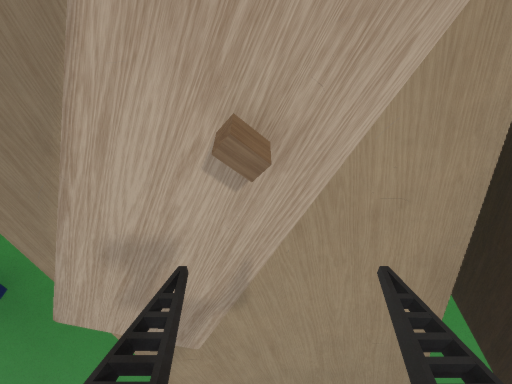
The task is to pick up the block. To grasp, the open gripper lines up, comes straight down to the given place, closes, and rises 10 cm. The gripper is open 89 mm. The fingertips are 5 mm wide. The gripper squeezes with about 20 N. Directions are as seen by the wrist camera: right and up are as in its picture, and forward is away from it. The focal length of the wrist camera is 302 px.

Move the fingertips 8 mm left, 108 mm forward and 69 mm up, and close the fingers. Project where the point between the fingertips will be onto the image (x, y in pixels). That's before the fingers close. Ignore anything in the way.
(261, 152)

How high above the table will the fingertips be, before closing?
20 mm

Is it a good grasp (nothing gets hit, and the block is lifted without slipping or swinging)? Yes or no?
Yes

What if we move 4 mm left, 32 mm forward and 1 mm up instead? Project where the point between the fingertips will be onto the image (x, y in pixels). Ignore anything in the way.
(271, 254)

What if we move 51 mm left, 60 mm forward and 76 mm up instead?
(198, 132)

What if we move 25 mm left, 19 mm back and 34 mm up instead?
(224, 196)

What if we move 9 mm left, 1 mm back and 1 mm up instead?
(264, 267)

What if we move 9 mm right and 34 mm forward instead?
(293, 254)

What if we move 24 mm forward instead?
(278, 258)

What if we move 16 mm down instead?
(282, 302)

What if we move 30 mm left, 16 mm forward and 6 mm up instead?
(221, 250)
